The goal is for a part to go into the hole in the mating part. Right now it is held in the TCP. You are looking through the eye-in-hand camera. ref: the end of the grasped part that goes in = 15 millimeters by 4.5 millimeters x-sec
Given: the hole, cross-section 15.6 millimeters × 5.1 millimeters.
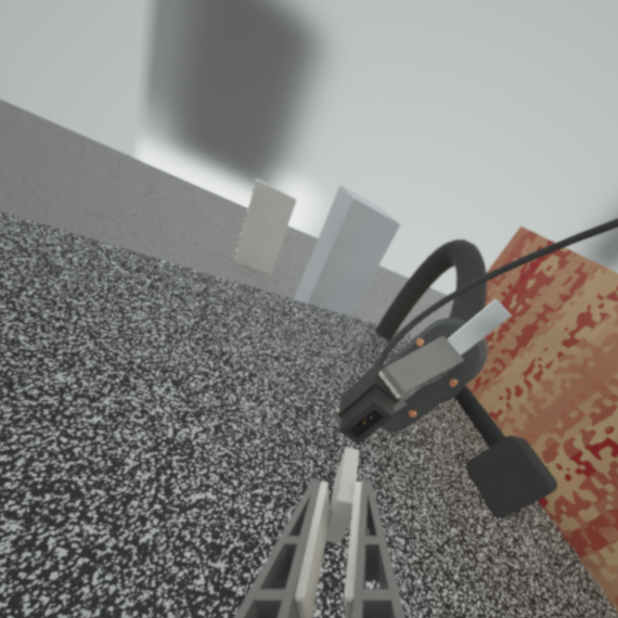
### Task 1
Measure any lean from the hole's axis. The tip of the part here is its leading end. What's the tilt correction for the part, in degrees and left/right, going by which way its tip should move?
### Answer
2° right
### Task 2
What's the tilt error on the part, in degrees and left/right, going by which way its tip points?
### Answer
2° left
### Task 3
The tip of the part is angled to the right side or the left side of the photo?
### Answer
It is angled to the left side.
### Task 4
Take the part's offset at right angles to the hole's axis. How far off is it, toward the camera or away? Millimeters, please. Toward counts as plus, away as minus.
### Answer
-3 mm
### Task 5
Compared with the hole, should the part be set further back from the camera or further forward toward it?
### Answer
Further forward
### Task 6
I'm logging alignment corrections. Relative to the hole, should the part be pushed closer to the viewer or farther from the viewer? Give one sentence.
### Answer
It should be pushed closer to the viewer.
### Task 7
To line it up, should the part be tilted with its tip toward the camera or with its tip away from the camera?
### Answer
Tilt it 6° with its tip toward the camera.
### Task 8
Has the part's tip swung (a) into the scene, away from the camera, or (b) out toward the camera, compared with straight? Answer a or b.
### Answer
a
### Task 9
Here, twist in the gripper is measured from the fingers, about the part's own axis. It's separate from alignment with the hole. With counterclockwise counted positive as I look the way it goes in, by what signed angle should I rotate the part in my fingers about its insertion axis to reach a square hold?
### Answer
17°
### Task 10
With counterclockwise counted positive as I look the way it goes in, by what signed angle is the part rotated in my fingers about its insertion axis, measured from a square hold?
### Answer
-17°
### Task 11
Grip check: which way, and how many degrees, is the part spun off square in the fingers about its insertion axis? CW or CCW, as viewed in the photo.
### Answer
CW 17°
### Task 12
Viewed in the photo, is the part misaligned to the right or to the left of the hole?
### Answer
Left
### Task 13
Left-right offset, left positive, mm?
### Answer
4 mm
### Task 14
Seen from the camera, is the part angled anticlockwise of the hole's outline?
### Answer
Yes
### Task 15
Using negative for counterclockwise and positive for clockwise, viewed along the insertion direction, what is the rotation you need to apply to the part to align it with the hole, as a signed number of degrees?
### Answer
+26°
